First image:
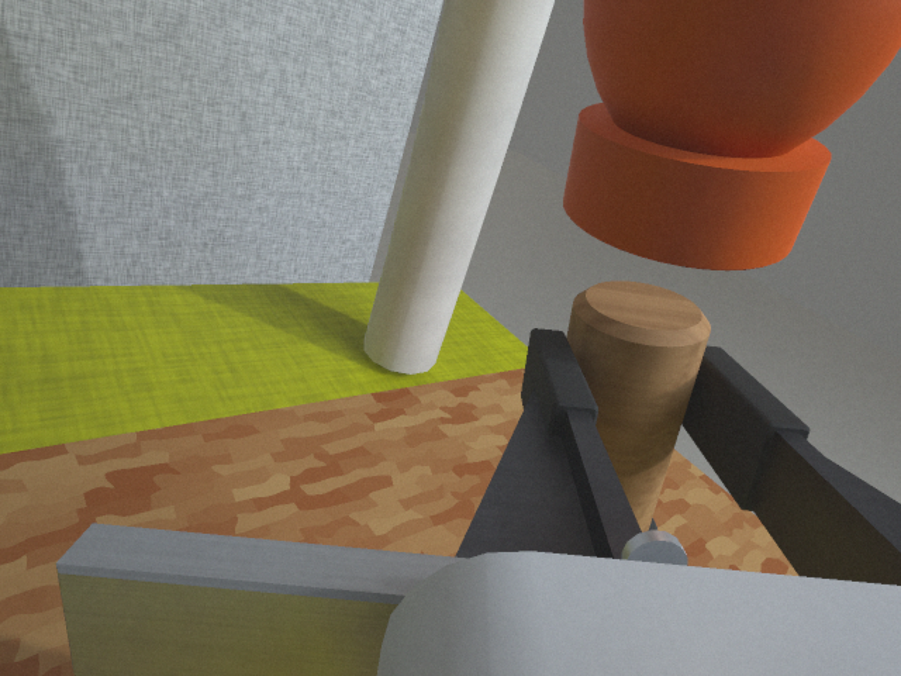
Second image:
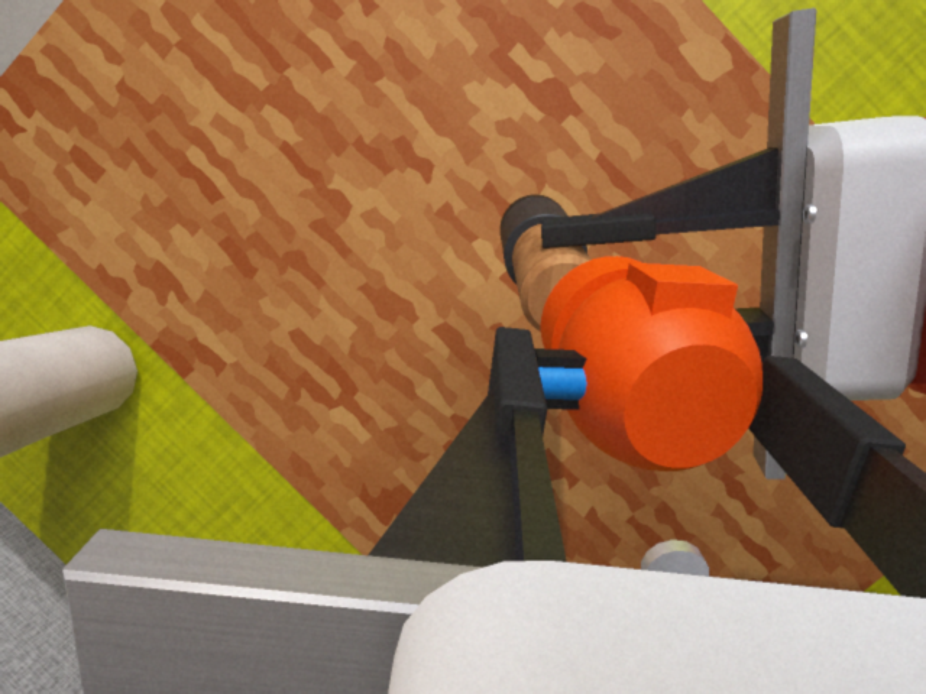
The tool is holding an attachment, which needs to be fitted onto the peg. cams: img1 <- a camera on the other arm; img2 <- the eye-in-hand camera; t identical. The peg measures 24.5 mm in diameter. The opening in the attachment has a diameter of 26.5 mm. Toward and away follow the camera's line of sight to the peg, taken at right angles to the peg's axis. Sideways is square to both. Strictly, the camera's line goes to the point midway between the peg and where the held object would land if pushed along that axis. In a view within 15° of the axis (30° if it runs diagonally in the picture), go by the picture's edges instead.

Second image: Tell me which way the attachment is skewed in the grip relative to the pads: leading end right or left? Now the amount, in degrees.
Left, 6°
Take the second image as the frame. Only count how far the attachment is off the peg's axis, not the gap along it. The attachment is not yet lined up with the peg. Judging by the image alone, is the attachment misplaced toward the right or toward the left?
Toward the right
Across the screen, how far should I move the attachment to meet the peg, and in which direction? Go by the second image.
7.0 mm to the left
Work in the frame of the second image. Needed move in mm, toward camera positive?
4.6 mm
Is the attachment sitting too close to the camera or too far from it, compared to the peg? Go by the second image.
Too far
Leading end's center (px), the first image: (672, 218)
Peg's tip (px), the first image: (642, 303)
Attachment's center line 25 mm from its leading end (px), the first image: (726, 39)
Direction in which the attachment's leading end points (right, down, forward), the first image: [-0.08, 0.83, 0.56]
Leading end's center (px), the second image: (606, 322)
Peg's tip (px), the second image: (564, 298)
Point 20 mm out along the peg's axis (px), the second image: (574, 322)
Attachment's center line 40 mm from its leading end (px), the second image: (671, 388)
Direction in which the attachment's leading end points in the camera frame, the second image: [-0.09, -0.33, 0.94]
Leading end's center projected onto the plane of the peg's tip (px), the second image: (594, 301)
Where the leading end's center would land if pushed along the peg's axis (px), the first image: (645, 323)
